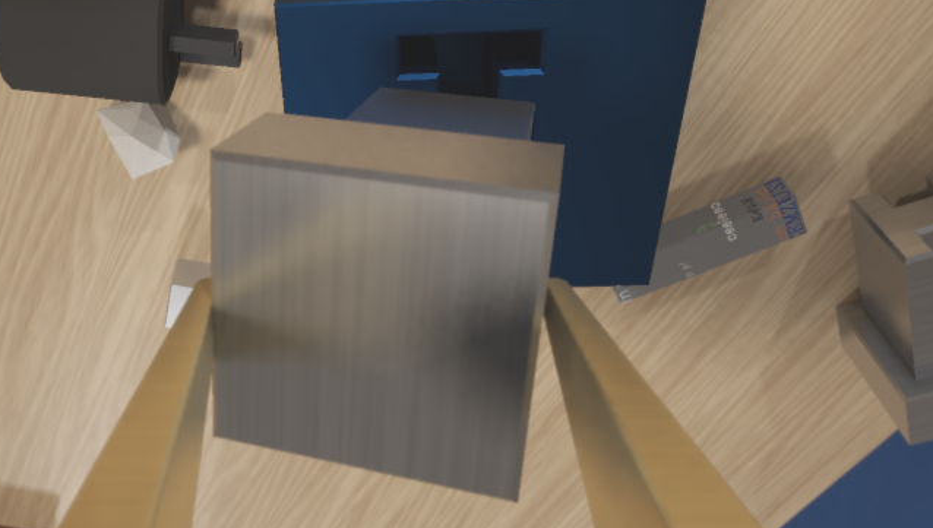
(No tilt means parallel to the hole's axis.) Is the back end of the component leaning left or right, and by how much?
Left, 11°
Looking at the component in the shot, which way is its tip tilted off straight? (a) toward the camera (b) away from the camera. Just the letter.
b
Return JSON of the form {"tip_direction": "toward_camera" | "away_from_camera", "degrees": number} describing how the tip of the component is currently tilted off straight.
{"tip_direction": "away_from_camera", "degrees": 19}
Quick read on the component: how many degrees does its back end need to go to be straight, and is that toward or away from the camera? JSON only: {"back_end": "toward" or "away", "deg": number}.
{"back_end": "away", "deg": 19}
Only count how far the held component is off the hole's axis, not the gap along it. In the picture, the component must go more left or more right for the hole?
More right
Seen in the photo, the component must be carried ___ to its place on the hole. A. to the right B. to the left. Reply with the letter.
A
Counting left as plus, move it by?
-7.2 mm
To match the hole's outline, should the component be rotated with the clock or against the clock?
against
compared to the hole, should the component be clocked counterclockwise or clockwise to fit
counterclockwise
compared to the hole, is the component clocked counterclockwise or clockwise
clockwise
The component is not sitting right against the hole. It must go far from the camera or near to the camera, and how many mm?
Near to the camera, by 1.5 mm.
